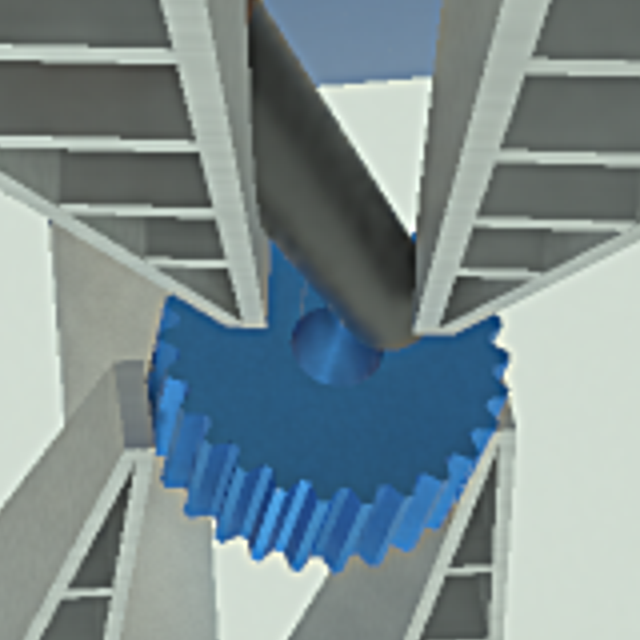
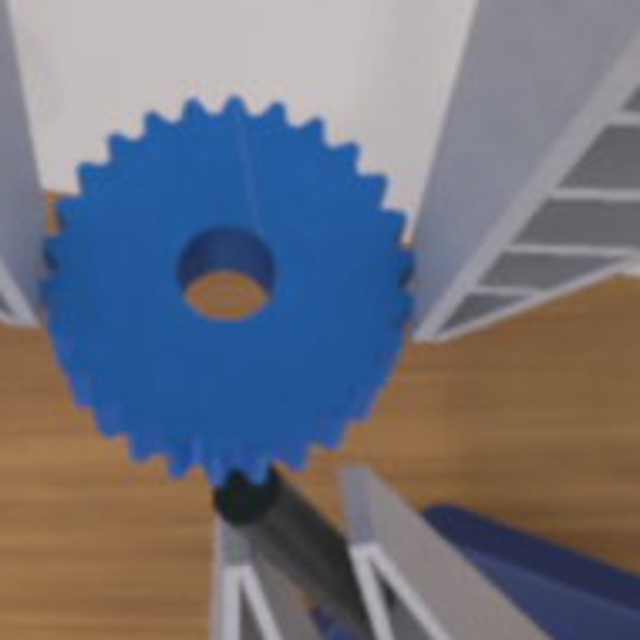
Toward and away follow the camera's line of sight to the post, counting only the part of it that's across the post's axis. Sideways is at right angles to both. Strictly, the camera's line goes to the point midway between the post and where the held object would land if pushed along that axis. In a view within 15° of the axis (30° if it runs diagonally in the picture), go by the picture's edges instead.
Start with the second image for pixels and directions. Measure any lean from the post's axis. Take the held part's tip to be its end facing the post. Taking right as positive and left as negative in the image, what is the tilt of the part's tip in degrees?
-9°
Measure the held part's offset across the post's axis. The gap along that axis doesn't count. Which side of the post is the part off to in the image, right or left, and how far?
Right, 11.7 mm
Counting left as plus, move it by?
11.7 mm
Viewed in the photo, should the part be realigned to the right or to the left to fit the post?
Left
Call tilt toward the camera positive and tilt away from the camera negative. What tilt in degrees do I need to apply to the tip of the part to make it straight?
+28°
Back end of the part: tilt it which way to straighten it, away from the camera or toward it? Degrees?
Away from the camera, 28°
